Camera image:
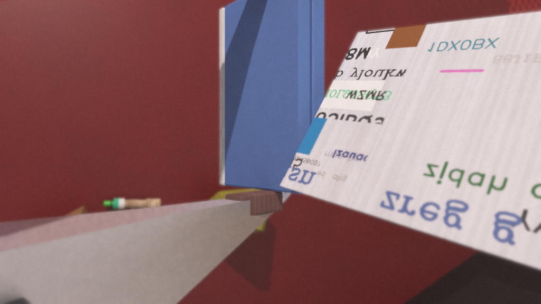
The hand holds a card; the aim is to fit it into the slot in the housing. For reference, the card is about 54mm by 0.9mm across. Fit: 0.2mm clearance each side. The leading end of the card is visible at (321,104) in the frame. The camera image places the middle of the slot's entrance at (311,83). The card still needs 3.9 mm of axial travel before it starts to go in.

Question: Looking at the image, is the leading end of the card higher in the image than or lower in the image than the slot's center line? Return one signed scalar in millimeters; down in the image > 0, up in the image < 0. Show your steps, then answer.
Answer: Tip at (321,104), slot at (311,83)
Gap along the axis ≈ 3.9 mm
Pushed straight in, it lands at (311,105)
Its miss has a component of 21.9 px down in the image
Scale that way ≈ 3.37 px/mm
Offset = 21.9 / 3.37 = 6.5 mm
Final answer: 6.5

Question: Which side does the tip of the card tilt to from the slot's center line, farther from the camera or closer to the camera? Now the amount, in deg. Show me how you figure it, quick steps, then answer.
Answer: If it were straight, the card would be seen about 53° from end-on
It's seen about 51° from end-on
Its back end leans 53 - 51 = 2° closer to the camera, so its tip points farther from the camera
Final answer: farther, 2°

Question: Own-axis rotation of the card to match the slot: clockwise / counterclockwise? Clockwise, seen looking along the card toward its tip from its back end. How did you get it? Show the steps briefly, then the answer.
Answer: Across its tip, its midline runs from (282,181) to (356,36)
Matched to the slot, that would run from (311,190) to (333,13)
So it's rolled about 30° clockwise
Final answer: counterclockwise

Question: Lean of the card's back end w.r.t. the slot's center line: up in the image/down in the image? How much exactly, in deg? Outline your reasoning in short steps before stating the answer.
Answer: Tip at (321,104)
50 mm back along its center line: (533,118)
If it were straight, that would be at (538,76)
The difference has a component of 40.9 px down in the image
At about 5.4 px/mm, that's 40.9 / 5.4 = 7.6 mm
Its back end leans asin(7.6 / 50) = 9° that way, so its tip points up in the image
Final answer: down, 9°

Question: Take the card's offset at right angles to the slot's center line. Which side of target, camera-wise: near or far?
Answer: Near.

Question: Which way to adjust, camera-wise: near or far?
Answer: Far.
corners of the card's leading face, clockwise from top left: (355,35), (357,37), (283,182), (281,180)
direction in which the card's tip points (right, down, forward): [-0.69, -0.16, 0.71]
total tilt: 9°
